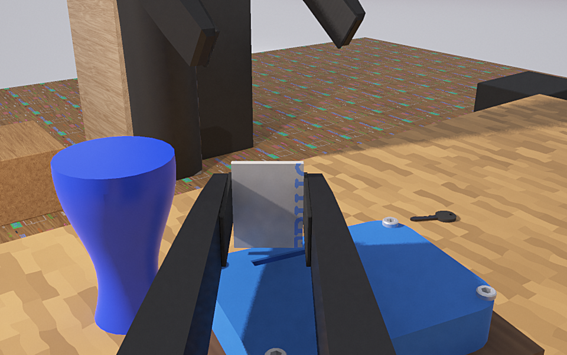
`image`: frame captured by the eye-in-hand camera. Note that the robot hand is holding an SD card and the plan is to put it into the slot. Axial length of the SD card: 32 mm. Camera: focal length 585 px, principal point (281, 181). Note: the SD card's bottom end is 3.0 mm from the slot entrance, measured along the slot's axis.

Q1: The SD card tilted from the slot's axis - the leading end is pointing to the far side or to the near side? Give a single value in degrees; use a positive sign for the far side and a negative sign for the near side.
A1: 0
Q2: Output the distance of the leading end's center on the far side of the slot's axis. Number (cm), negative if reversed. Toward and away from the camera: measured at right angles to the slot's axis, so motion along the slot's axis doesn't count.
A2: 0.1
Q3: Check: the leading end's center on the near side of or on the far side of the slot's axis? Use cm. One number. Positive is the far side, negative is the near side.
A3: 0.1
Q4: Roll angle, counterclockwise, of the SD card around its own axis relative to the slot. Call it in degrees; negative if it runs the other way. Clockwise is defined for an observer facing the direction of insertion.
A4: -25
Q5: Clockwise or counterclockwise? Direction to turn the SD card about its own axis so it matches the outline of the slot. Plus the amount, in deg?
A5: Counterclockwise, 25°
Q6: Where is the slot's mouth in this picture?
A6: (286, 255)
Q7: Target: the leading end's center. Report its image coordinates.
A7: (268, 246)
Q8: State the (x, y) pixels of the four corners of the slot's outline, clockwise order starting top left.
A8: (252, 261), (315, 246), (319, 249), (255, 265)
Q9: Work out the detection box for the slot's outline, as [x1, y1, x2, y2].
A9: [252, 246, 319, 265]
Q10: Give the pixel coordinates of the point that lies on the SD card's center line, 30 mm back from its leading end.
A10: (267, 167)
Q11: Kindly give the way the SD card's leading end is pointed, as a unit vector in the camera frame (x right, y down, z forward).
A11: [0.00, 0.92, 0.40]
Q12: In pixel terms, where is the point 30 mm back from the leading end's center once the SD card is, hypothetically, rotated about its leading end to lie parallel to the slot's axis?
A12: (267, 167)
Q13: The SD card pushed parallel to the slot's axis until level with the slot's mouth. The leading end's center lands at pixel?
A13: (268, 254)
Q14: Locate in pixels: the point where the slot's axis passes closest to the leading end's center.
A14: (286, 247)
